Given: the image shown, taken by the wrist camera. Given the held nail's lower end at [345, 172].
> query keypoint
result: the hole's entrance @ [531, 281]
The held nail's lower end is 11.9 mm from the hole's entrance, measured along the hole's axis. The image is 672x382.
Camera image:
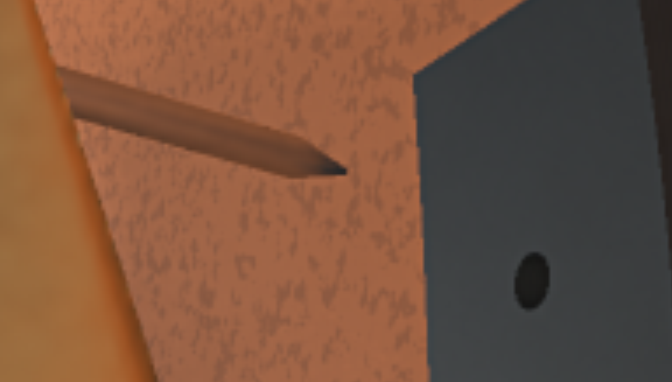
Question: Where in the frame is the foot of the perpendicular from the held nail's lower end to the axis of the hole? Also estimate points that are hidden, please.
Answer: [318, 251]

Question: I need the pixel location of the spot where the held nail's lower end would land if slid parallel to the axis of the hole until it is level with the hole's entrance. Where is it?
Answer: [559, 207]

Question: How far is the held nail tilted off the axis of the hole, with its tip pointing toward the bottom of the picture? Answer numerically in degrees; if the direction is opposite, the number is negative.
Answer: 5.1

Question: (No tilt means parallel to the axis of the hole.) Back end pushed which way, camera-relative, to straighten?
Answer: Away from the camera.

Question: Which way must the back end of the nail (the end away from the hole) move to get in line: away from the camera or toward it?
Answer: Away from the camera

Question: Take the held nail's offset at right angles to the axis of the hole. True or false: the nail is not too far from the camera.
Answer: True

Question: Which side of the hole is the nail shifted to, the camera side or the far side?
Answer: The camera side, 1 mm.

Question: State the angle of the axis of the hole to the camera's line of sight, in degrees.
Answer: 51.9°

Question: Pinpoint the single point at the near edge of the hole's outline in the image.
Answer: [549, 284]

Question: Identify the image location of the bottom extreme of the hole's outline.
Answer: [527, 310]

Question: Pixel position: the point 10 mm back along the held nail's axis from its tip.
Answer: [148, 115]
